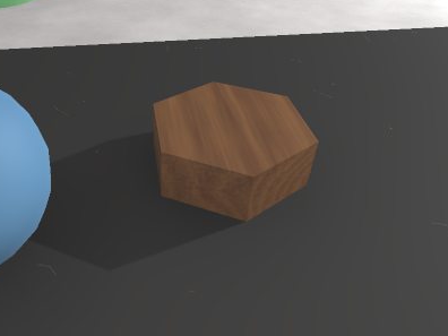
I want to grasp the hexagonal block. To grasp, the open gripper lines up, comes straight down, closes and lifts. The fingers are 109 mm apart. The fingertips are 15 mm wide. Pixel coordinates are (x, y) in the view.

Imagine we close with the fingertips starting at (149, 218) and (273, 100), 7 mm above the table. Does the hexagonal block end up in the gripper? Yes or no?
Yes
